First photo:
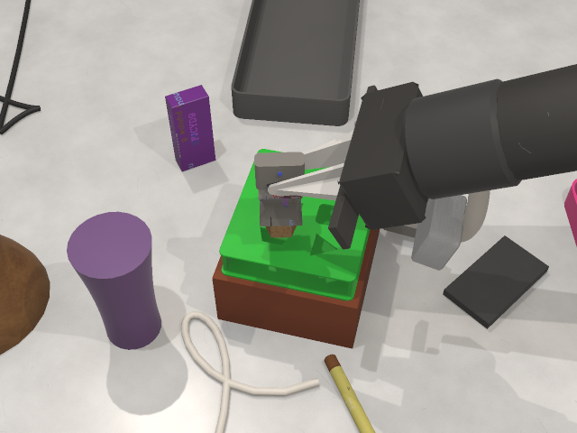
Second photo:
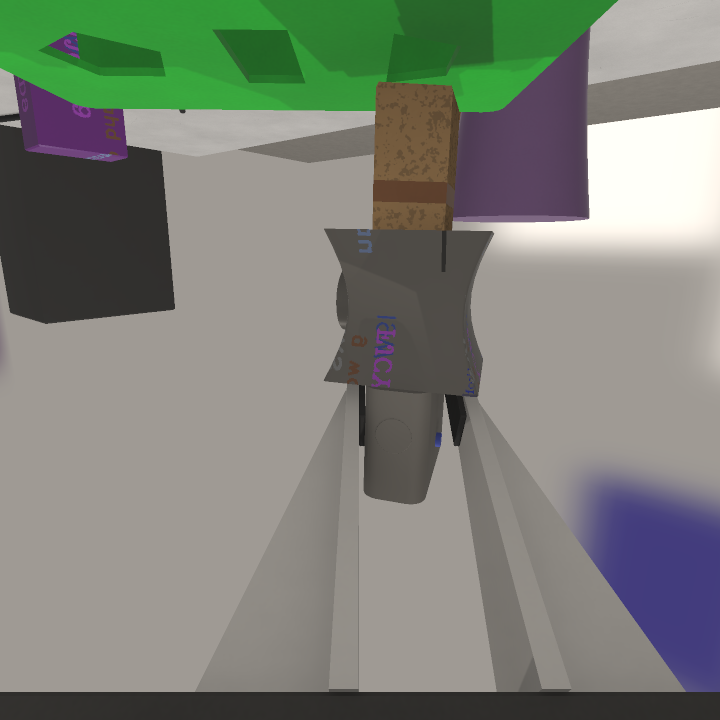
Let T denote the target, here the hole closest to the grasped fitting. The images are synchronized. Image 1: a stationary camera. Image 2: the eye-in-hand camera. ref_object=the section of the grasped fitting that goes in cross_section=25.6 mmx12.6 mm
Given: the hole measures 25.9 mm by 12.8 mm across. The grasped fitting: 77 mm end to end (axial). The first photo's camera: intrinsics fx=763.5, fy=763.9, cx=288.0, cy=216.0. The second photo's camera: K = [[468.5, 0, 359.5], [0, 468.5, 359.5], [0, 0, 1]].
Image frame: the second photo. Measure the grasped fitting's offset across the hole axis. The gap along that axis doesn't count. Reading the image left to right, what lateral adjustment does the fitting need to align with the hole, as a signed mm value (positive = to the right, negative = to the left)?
-1 mm
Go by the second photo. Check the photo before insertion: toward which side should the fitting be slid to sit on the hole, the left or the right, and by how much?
The left, 1 mm
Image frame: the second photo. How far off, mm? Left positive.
-1 mm
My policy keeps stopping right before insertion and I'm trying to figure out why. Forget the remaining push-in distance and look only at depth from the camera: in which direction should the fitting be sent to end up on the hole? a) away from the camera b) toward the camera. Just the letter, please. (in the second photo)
a
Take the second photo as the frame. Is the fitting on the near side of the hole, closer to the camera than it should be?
Yes
